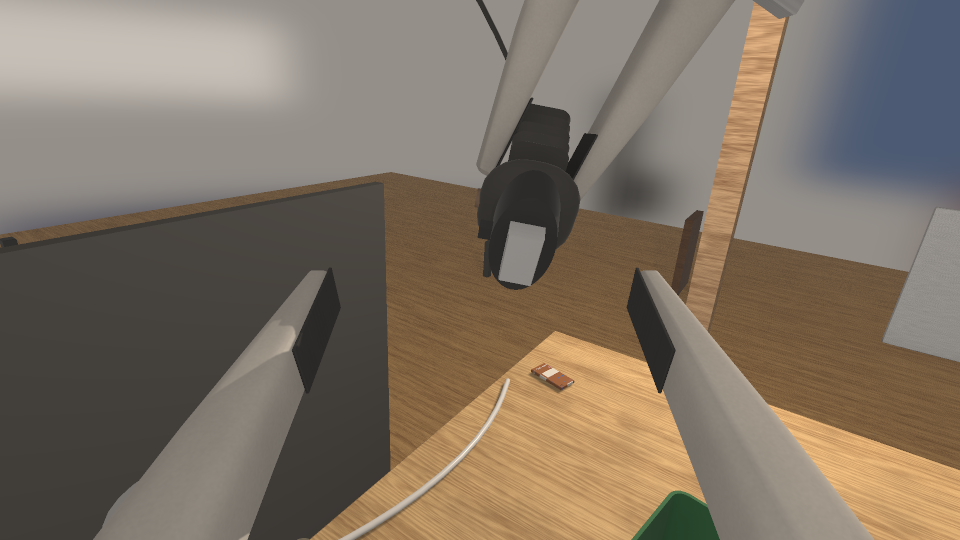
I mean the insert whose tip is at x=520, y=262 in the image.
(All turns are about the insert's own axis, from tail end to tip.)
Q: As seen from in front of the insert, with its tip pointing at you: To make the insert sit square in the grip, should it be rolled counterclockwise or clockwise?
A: Clockwise
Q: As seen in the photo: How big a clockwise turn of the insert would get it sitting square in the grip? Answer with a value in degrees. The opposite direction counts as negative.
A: +19
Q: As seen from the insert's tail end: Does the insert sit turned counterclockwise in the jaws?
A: No
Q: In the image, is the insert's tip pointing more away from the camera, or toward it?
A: Toward
